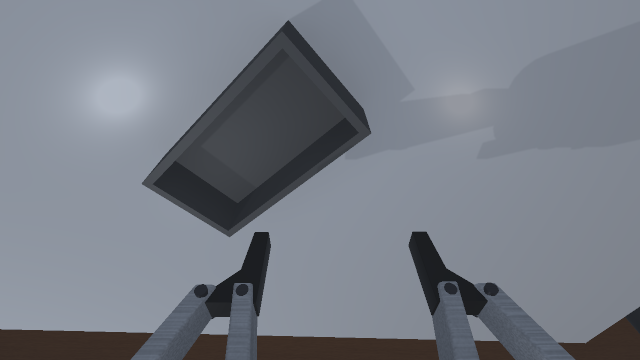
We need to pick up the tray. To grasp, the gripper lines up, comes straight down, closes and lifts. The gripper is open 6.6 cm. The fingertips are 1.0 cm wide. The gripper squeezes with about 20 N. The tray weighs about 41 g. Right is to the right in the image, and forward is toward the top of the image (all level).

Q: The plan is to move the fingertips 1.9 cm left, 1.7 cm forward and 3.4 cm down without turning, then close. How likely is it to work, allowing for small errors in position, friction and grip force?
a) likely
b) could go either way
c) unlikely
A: a

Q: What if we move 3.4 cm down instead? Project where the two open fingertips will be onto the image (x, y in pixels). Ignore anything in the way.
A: [278, 192] and [394, 192]

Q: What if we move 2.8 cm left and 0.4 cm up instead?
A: [207, 247] and [352, 246]

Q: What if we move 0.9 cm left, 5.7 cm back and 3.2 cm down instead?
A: [272, 258] and [368, 258]

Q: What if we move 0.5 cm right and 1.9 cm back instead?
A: [283, 263] and [412, 263]

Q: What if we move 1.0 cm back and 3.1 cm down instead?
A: [279, 209] and [392, 208]

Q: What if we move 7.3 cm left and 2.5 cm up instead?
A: [78, 288] and [244, 287]
